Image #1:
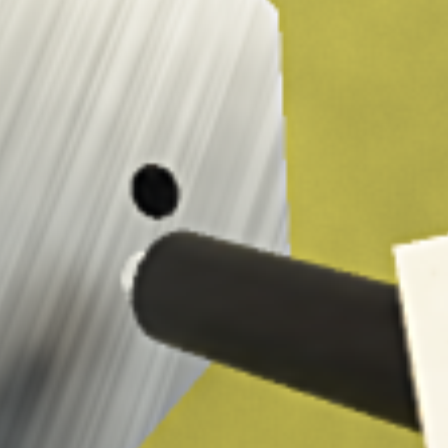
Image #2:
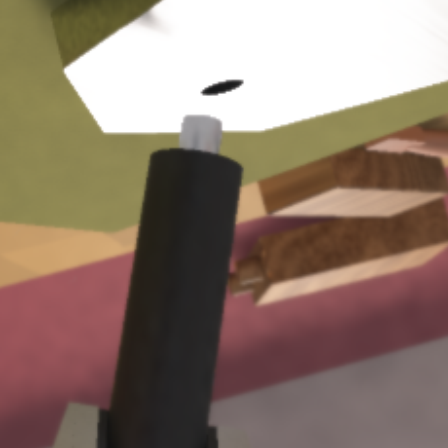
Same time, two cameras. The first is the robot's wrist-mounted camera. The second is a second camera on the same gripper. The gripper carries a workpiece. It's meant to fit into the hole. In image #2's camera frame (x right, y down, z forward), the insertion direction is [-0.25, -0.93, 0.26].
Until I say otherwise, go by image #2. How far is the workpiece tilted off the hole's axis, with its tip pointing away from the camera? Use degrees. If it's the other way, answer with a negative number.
5
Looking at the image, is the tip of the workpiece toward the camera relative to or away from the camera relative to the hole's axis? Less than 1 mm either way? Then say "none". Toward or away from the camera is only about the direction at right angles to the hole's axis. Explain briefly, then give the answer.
Image #2: tip at (203, 120), hole at (222, 87)
Image #1: tip at (140, 276), hole at (155, 191)
Let g be the gap along the axis, d the offset away from image #2's camera, and s the offset to the right in image #2
s ≈ -3.8 mm
In image #2 it looks 3.5 mm out along the axis: 0.96 g + 0.28 d = 3.5
In image #1 it looks -4.9 mm out along the axis: 0.53 g + 0.79 d - 0.31 s = -4.9
Solving: g = 7.3 mm, d = -12.6 mm
=> Toward
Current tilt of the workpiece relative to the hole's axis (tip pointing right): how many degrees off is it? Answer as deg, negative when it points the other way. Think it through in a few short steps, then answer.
Tip at (203, 120)
30 mm back along its center line: (169, 344)
If it were straight, that would be at (260, 340)
The difference has a component of 88.5 px left
At about 7.9 px/mm, that's 88.5 / 7.9 = 11.2 mm
Its back end leans asin(11.2 / 30) = 22° that way, so its tip points right
=> 22
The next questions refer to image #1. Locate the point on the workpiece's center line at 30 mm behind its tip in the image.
(340, 337)
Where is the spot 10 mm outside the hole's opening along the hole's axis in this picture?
(199, 174)
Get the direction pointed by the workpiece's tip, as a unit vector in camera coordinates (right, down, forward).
[-0.58, -0.08, 0.81]
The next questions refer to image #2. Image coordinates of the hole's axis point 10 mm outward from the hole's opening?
(239, 152)
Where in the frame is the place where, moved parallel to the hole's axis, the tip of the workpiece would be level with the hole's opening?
(189, 69)
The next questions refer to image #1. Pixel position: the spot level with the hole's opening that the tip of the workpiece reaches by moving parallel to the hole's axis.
(108, 285)
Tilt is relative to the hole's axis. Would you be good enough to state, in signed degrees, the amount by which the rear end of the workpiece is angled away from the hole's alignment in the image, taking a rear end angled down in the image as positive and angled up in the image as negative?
+22°
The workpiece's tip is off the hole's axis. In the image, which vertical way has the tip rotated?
Up
